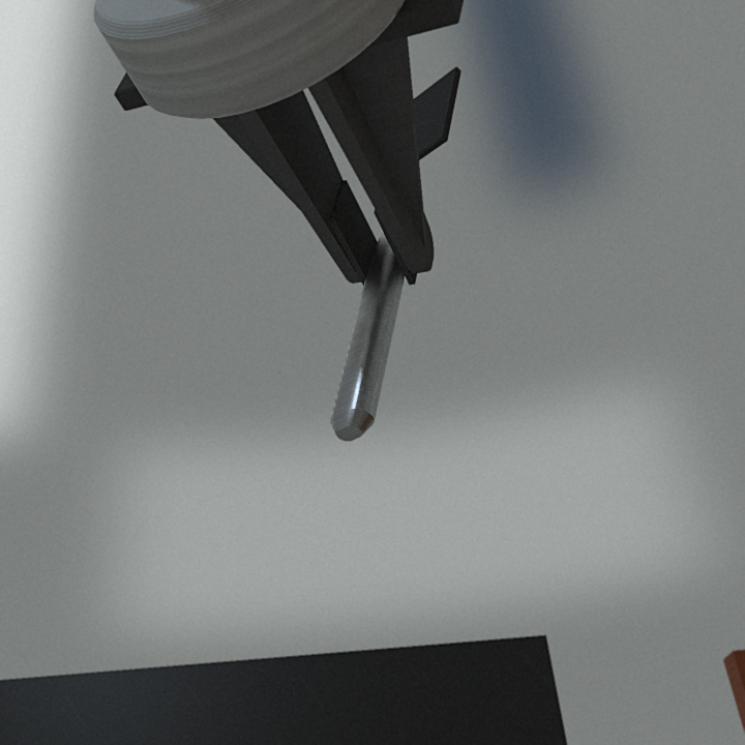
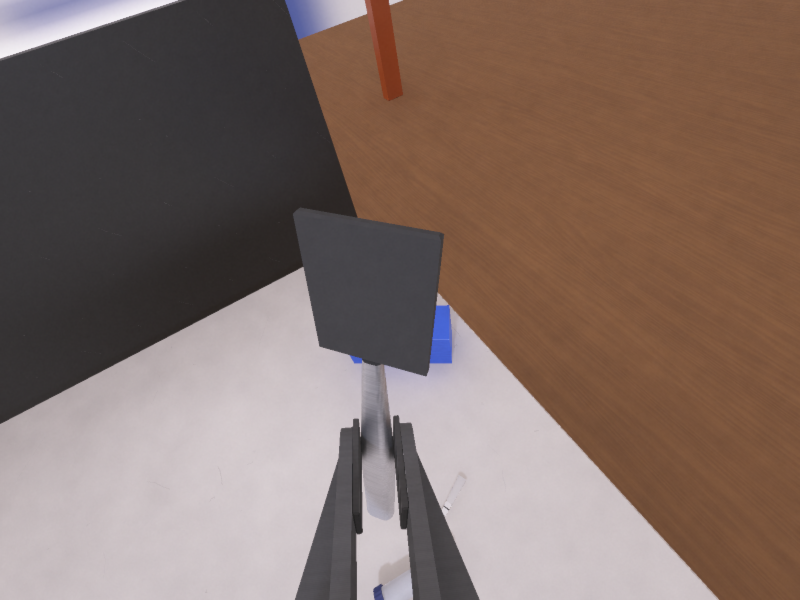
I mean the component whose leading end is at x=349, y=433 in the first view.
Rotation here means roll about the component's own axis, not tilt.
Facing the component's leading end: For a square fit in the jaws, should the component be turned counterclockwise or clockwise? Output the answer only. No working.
clockwise
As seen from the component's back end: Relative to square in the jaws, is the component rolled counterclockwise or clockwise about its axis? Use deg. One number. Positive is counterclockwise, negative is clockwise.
-24
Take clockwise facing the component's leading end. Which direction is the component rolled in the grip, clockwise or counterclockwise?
counterclockwise
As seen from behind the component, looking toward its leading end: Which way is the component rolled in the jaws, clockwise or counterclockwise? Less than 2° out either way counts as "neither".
clockwise
